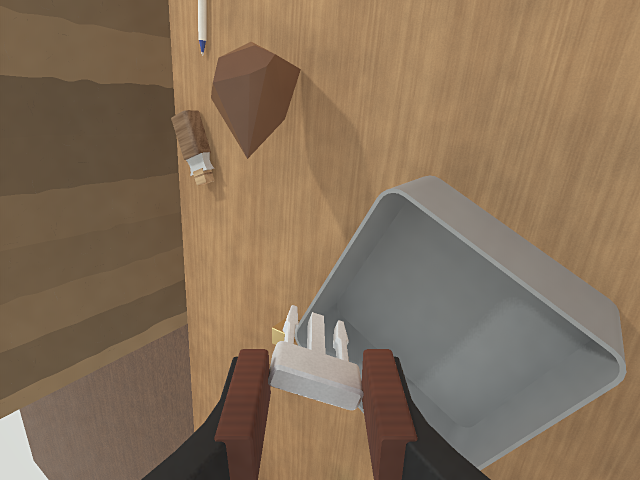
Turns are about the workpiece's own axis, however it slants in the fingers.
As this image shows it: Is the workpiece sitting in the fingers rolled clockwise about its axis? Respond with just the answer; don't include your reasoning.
Yes
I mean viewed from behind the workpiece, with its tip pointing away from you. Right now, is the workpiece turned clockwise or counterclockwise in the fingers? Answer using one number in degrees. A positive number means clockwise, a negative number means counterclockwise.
20
